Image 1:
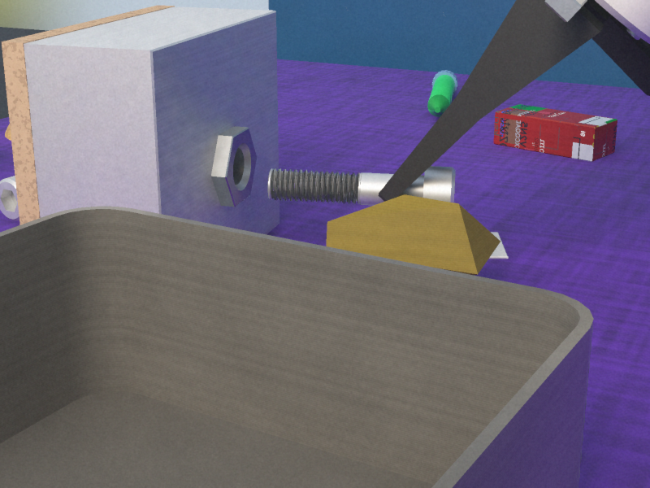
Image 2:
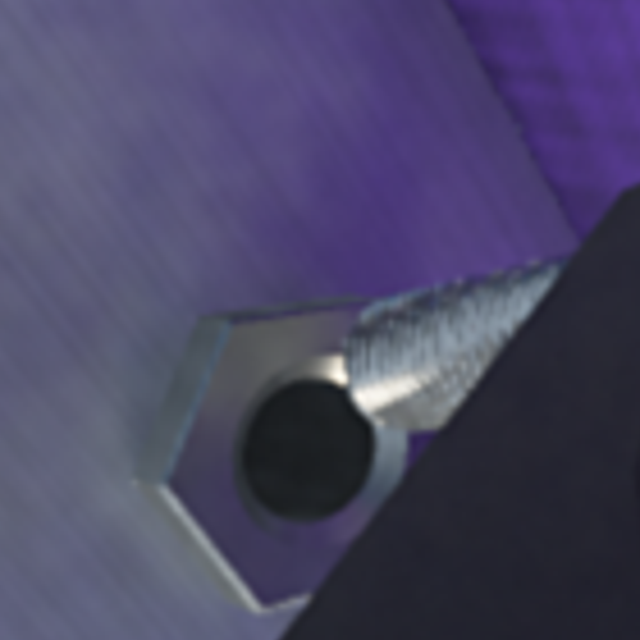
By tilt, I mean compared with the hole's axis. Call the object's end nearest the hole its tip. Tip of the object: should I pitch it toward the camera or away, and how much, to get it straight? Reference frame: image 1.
Away, 9.9°

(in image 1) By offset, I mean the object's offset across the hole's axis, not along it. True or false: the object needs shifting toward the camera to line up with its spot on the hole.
True

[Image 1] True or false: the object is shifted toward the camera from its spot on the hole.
False

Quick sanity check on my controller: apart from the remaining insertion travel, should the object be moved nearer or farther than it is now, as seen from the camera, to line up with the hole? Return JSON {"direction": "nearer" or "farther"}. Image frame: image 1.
{"direction": "nearer"}

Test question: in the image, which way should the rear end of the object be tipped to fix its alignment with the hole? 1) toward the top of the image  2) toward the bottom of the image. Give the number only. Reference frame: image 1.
2

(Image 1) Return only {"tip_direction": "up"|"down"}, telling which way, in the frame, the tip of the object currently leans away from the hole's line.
{"tip_direction": "down"}

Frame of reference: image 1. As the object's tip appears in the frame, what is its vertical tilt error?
Tip tilted down

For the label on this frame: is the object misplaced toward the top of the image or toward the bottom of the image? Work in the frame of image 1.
Bottom
